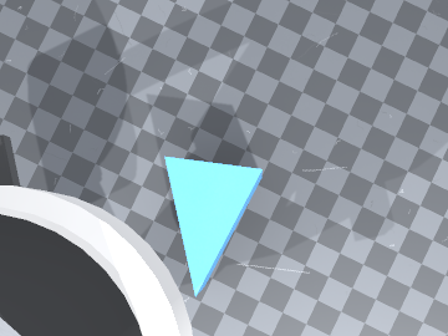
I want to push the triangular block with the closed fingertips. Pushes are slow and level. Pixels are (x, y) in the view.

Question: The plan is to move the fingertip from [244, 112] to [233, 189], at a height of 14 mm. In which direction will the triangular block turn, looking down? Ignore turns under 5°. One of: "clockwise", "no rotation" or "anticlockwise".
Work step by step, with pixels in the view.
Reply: In the view, it goes mostly down.
The center of mass is at [211, 208].
The push's line passes right of the center of mass.
Pushing down, right of the center of mass, turns it clockwise.
Answer: clockwise
